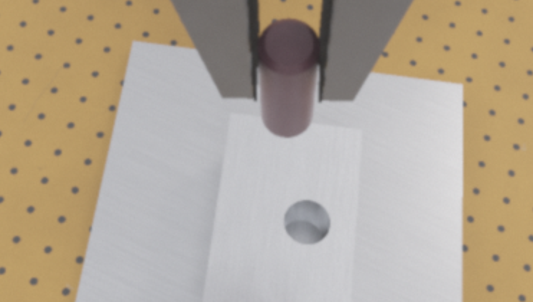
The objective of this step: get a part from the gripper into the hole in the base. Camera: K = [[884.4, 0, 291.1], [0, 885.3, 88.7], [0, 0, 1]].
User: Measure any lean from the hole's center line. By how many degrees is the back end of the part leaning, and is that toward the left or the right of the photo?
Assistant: 3°, toward the left.
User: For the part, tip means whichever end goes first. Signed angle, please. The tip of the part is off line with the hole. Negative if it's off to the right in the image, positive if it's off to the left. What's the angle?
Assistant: -3°
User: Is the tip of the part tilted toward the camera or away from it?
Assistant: away
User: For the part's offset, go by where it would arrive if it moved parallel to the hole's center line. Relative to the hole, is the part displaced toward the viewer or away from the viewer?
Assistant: Toward the viewer
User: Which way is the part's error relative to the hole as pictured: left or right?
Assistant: Left
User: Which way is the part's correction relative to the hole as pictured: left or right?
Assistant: Right
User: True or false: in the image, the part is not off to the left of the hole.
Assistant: False
